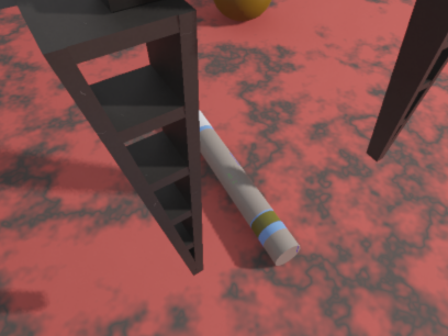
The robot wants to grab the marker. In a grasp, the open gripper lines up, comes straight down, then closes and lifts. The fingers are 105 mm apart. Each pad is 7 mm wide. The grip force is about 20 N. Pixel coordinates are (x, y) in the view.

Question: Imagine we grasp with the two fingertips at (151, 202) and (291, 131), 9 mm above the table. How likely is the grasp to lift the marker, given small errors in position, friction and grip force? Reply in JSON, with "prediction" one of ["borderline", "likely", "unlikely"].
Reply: {"prediction": "borderline"}
